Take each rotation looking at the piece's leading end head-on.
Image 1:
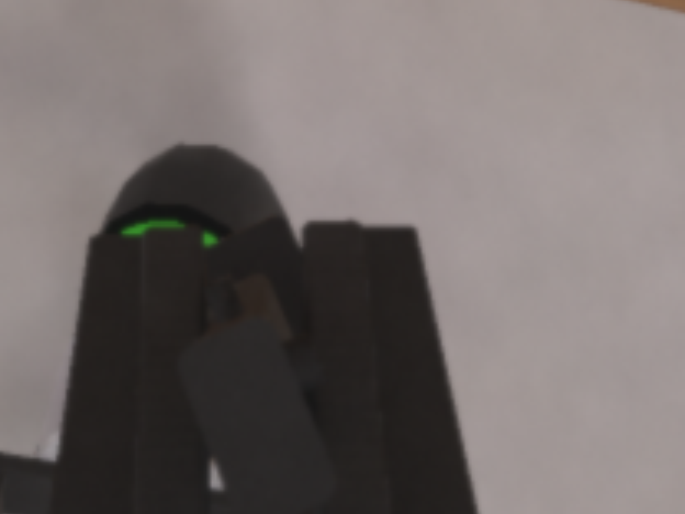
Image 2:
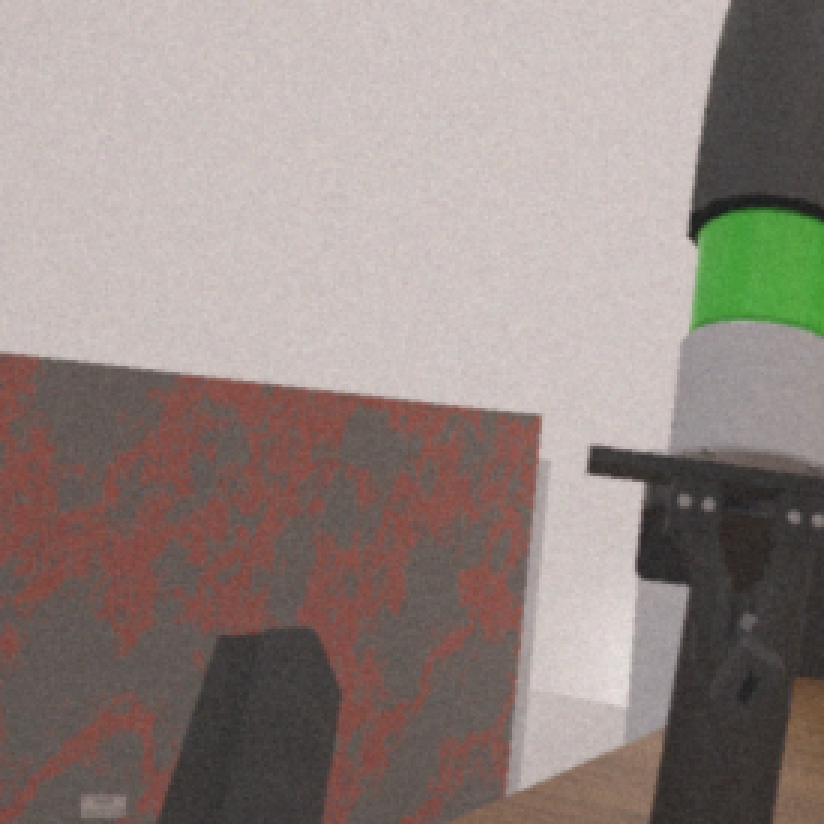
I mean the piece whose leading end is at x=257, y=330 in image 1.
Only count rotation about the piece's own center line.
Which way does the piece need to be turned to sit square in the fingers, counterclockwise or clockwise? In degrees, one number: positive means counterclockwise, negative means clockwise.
21.7
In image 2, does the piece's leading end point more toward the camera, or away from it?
toward
